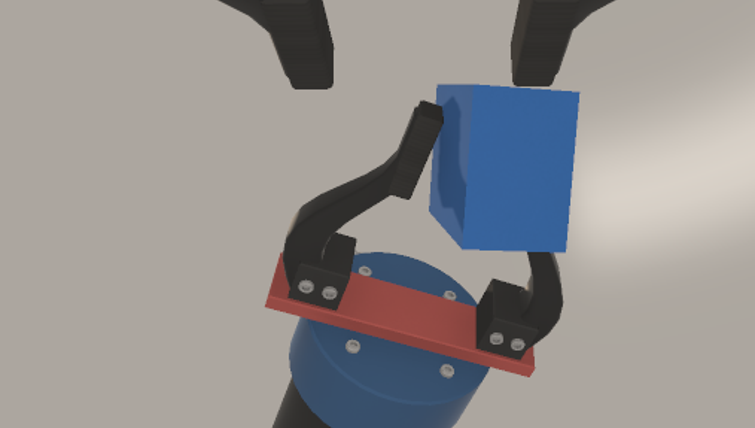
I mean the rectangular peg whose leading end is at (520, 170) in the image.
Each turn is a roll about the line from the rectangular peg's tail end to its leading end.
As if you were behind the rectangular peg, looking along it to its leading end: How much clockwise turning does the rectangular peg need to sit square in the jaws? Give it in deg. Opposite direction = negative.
-14.6
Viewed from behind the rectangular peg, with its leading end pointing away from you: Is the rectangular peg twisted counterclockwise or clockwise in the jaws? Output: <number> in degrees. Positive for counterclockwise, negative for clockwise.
-14.6
